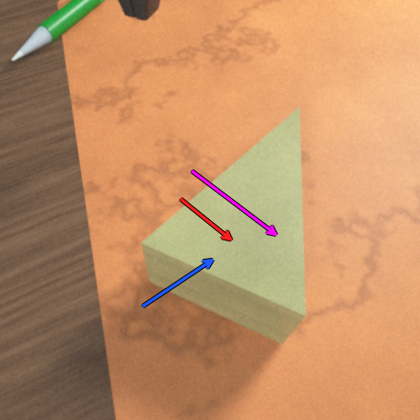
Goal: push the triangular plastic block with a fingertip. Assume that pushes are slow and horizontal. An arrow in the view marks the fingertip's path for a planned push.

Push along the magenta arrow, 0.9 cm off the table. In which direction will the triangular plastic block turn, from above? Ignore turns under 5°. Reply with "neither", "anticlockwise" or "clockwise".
clockwise
